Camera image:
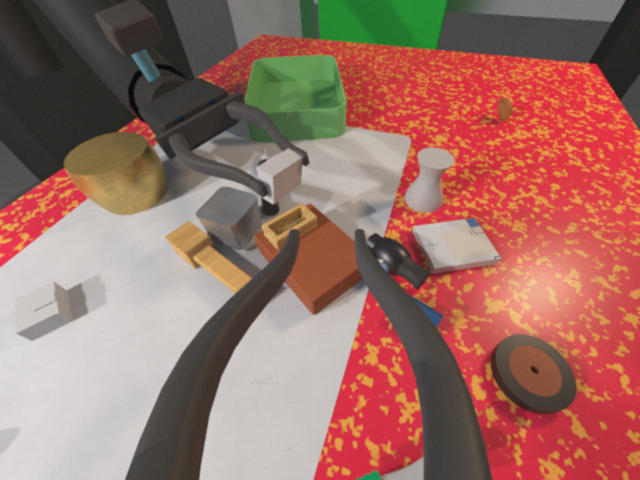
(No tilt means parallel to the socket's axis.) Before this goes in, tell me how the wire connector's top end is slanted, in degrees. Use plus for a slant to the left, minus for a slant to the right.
-8.6°

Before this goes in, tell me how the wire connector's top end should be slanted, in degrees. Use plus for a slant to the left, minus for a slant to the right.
+8.6°

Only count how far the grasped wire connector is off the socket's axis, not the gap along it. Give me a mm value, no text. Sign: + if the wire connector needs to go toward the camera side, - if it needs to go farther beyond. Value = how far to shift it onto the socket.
12.0

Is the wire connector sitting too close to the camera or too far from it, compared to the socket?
Too far

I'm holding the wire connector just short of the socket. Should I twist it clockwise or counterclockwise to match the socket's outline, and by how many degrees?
Clockwise, 15.8 degrees.

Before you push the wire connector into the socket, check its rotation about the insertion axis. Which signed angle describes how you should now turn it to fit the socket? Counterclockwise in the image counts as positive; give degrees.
-15.8°

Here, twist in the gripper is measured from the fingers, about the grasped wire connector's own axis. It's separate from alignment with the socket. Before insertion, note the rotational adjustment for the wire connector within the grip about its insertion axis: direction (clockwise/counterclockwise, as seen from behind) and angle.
Clockwise, 9.9°

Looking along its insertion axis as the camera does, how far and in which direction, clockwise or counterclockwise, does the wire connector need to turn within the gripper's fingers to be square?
It needs to turn 9.9° clockwise in the fingers.

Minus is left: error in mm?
-2.0 mm
